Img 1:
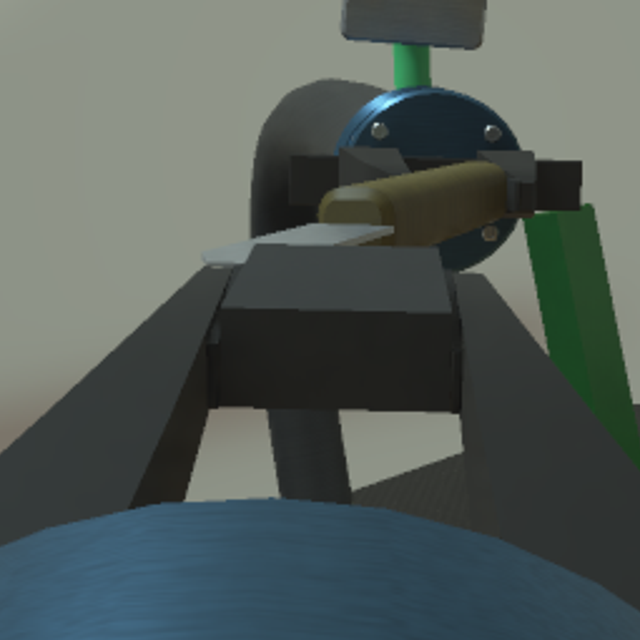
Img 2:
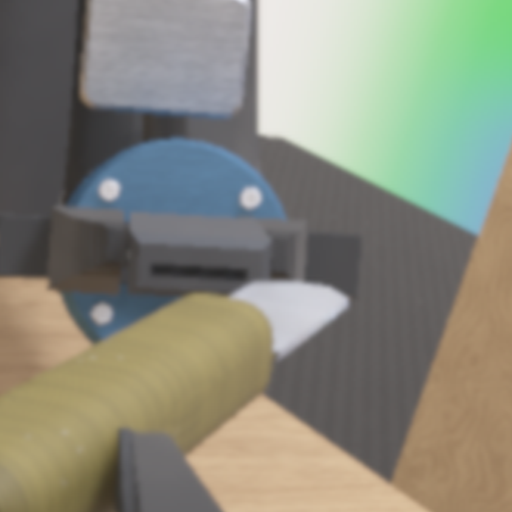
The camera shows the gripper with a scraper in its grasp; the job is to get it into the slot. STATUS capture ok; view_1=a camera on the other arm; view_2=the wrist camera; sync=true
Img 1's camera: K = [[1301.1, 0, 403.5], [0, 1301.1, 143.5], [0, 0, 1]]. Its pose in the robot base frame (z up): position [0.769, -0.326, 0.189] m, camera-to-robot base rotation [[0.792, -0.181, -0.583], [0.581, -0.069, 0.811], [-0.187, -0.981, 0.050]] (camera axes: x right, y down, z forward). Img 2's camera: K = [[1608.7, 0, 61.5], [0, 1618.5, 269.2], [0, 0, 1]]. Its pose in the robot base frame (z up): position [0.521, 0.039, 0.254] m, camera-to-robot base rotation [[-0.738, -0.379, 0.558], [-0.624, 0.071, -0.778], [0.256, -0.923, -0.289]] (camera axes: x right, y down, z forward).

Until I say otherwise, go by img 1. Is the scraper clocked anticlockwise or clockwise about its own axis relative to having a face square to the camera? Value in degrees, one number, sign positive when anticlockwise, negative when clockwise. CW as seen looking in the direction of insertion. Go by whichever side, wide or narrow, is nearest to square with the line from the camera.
+16

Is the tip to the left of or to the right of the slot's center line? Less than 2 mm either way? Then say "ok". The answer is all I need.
Left

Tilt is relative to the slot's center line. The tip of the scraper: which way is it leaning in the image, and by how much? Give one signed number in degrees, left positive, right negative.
20°

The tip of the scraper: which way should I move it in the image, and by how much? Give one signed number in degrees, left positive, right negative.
-20°

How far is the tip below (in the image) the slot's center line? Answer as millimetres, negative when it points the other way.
-1

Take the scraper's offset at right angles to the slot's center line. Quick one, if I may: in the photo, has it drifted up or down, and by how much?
Up, 1 mm

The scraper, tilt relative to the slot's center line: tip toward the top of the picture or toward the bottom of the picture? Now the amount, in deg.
3° up

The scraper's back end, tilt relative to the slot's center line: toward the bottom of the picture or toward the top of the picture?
Down

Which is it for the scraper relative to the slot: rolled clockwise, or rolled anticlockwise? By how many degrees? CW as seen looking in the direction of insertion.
3° clockwise

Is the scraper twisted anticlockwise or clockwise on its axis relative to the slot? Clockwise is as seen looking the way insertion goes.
Clockwise
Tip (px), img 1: (224, 264)
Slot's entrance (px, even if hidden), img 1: (346, 287)
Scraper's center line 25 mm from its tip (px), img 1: (295, 244)
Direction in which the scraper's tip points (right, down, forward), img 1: [-0.33, 0.04, -0.94]
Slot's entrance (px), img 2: (199, 272)
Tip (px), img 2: (311, 286)
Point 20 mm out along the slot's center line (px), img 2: (204, 288)
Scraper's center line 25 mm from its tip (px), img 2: (271, 313)
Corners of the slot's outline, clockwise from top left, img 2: (151, 263), (248, 268), (247, 281), (150, 275)
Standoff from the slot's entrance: 12 mm
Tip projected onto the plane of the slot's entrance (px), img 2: (303, 276)
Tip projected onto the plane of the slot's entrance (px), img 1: (213, 282)

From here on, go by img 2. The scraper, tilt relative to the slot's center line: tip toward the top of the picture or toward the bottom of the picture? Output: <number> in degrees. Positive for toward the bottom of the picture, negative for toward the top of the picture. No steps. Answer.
-2

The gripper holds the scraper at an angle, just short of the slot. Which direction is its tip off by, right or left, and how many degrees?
Right, 20 degrees

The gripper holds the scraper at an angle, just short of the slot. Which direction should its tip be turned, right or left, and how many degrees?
Left, 20 degrees
